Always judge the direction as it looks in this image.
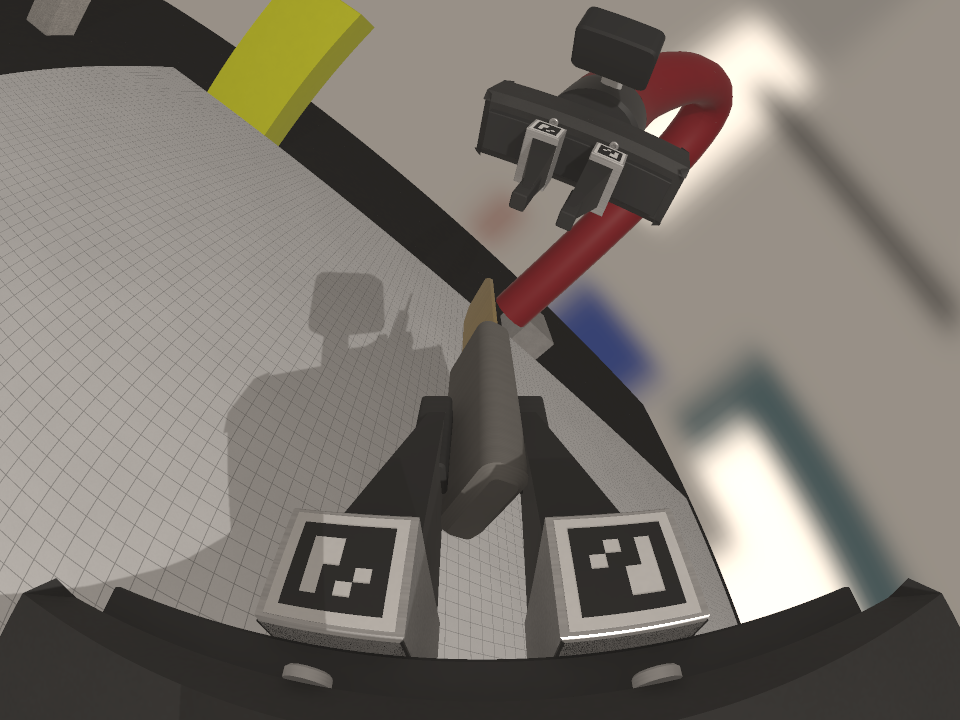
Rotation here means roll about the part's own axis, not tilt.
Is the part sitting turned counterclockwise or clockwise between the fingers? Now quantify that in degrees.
29° clockwise
